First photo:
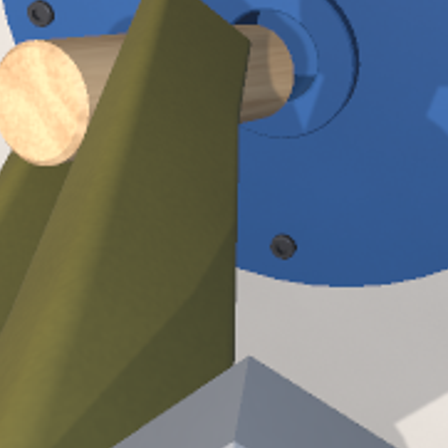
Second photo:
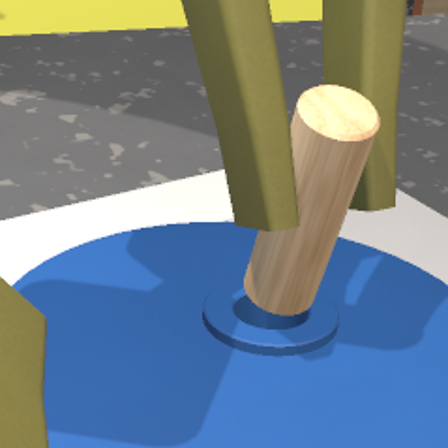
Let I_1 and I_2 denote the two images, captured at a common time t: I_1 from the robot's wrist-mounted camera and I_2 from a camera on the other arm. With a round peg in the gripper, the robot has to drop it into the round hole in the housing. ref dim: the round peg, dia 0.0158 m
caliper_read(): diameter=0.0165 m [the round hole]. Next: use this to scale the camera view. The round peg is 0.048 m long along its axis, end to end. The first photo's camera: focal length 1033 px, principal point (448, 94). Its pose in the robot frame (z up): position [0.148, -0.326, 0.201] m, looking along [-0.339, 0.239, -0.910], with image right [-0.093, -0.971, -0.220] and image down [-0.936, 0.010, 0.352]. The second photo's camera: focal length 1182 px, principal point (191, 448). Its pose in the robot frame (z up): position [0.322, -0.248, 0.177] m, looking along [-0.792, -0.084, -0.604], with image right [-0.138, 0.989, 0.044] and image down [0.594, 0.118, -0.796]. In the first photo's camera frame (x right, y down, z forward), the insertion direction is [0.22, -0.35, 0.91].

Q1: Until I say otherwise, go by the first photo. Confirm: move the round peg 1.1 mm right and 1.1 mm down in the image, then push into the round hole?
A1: Not yet. That move goes the wrong way. Tilt the round peg's rear end 11° right and 13° down in the image, pivoting on its leading end. Move the round peg 1.1 mm right and 1.1 mm up in the image. Then guide it straight in.
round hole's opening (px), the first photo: (270, 58)
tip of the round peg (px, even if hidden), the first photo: (255, 71)
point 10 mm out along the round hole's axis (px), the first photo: (246, 78)
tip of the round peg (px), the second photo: (278, 290)
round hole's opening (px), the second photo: (271, 308)
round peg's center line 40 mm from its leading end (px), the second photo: (328, 143)
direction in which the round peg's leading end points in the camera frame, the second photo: [-0.18, 0.59, 0.79]
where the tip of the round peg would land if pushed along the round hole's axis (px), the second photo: (276, 306)
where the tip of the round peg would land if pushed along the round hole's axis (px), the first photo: (264, 63)
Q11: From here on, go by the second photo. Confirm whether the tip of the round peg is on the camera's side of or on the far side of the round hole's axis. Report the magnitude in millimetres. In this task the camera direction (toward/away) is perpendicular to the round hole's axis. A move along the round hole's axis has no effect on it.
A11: far side, 0.9 mm
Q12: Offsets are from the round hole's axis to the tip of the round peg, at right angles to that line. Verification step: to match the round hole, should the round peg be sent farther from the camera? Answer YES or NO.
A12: NO
